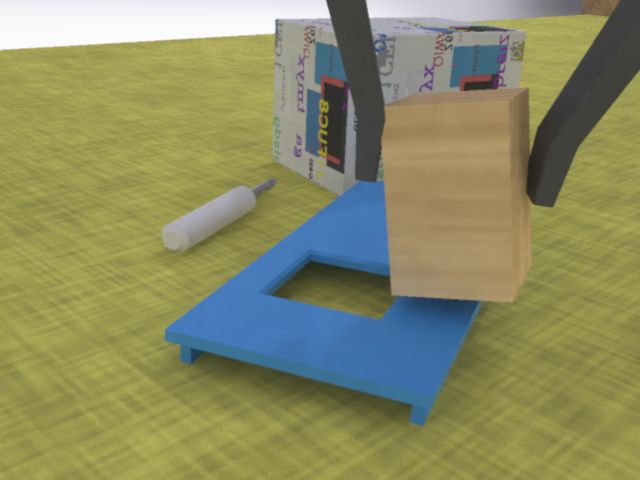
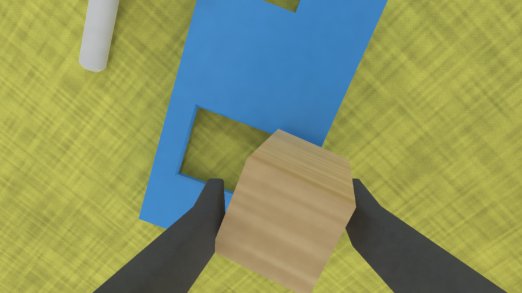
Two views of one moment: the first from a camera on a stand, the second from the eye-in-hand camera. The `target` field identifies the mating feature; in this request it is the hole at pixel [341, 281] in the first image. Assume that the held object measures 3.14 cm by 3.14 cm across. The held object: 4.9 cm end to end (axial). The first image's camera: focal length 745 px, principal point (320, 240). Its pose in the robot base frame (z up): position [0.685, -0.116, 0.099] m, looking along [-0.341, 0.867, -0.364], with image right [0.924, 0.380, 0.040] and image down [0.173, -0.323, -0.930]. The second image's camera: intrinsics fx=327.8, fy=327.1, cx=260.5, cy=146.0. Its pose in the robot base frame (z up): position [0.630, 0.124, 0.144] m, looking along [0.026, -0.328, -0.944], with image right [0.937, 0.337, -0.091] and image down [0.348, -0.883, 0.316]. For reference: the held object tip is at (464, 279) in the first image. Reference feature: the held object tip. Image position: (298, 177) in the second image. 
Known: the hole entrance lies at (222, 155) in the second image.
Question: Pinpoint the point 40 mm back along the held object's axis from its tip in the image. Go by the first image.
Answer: (458, 133)
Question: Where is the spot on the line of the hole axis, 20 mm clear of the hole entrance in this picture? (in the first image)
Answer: (345, 215)
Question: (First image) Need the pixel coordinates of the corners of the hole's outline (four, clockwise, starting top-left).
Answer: (262, 292), (310, 250), (415, 271), (379, 317)
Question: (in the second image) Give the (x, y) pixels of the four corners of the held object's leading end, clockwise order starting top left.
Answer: (278, 128), (349, 159), (317, 223), (251, 192)
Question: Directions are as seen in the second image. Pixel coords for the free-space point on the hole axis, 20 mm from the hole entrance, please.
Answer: (212, 173)
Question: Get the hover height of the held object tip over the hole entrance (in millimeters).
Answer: 6 mm
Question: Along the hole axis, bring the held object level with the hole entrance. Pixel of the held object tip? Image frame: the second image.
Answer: (298, 171)
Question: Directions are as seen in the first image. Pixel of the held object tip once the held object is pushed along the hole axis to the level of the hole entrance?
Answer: (461, 297)
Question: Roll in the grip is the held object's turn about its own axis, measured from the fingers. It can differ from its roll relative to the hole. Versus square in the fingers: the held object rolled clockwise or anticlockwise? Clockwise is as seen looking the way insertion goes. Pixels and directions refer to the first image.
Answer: clockwise
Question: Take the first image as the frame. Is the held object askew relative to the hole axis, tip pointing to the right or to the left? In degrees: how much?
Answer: right, 8 degrees
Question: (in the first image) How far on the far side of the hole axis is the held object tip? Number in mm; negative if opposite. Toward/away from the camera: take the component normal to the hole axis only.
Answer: -3
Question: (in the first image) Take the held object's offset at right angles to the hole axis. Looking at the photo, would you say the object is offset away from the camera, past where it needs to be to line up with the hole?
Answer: No
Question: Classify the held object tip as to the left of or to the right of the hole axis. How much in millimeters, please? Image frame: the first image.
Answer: right, 34 mm
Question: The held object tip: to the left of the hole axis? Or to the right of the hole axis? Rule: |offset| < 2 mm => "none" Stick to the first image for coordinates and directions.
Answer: right
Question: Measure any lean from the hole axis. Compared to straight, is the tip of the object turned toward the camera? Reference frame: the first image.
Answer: Yes
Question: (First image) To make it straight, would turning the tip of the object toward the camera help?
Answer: No
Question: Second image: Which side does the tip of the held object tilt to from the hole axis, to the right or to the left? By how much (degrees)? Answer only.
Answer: right, 9 degrees
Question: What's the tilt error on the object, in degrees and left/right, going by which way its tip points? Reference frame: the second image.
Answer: 9° right
